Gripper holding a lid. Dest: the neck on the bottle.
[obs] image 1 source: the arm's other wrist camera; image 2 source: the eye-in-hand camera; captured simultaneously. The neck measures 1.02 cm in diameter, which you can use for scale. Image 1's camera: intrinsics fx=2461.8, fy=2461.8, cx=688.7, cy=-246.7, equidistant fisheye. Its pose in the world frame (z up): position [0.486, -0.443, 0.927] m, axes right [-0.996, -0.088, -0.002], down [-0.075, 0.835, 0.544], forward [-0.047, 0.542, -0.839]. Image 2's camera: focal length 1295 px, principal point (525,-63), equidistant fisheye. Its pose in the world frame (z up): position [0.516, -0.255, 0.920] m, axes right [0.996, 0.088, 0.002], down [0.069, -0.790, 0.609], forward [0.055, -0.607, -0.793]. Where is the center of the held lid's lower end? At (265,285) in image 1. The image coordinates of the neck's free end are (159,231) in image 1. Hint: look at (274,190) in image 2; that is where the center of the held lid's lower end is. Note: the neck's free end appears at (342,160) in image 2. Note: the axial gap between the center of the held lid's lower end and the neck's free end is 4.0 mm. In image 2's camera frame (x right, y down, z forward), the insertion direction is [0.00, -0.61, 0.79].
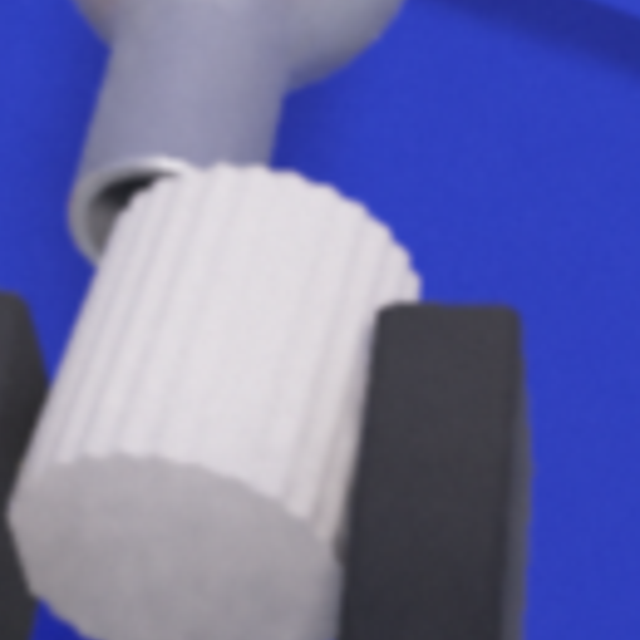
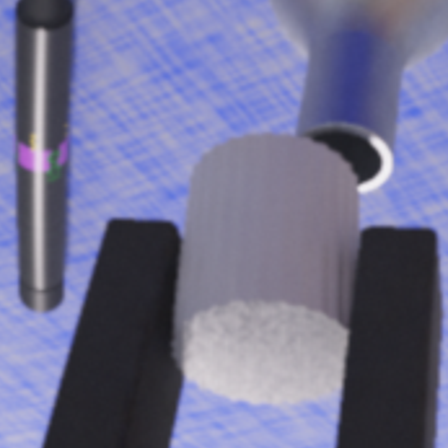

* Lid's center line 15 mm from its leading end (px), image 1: (197,500)
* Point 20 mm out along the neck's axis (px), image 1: (94,517)
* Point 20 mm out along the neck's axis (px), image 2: (320,324)
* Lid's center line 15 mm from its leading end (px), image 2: (268,315)
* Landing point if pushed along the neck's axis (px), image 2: (279,160)
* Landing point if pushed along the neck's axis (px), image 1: (275,232)
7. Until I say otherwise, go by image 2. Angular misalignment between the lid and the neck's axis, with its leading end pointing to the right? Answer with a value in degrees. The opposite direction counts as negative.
-5
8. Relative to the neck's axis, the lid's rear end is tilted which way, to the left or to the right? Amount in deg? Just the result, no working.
Right, 5 degrees
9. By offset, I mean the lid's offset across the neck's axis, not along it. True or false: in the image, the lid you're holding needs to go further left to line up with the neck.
False
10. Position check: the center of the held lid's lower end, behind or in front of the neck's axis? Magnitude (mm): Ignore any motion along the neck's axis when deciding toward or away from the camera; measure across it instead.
Behind, 1.5 mm
